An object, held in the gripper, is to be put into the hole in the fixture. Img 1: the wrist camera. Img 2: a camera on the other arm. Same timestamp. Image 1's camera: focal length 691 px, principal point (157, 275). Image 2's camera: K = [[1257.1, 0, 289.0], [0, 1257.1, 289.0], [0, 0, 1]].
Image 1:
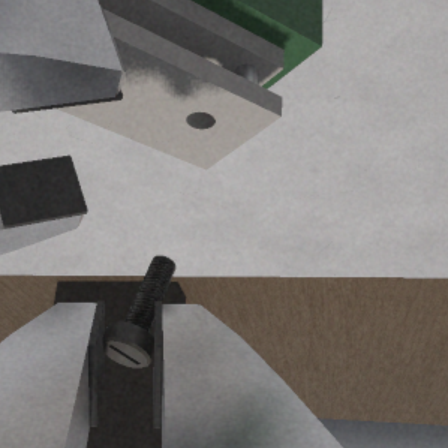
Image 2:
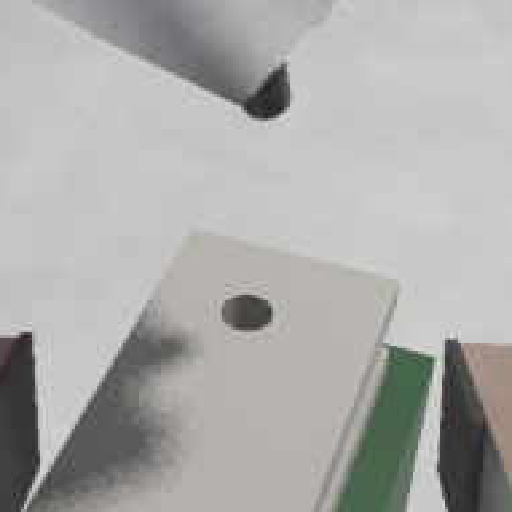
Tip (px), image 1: (164, 262)
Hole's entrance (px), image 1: (200, 120)
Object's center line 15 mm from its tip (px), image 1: (136, 327)
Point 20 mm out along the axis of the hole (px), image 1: (193, 205)
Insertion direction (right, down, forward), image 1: [0.10, -0.92, 0.37]
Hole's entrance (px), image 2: (247, 312)
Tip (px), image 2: (265, 101)
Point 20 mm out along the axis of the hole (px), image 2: (253, 177)
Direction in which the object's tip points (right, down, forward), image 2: [0.08, 0.51, 0.86]
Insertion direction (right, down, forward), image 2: [-0.05, 0.73, 0.68]
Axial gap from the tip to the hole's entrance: 32.8 mm
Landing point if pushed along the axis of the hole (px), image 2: (253, 338)
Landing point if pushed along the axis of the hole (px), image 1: (179, 118)

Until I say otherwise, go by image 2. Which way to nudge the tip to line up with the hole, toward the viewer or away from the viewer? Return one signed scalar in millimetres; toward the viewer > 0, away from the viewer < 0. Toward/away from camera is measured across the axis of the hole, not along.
-4.3

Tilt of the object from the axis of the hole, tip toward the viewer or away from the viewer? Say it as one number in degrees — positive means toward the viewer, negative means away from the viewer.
-17

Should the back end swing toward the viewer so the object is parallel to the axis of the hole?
No

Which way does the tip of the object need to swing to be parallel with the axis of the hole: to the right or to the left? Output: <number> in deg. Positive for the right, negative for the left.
-8

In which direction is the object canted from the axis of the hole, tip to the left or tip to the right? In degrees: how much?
8 deg right

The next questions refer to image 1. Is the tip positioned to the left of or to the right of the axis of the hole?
Left
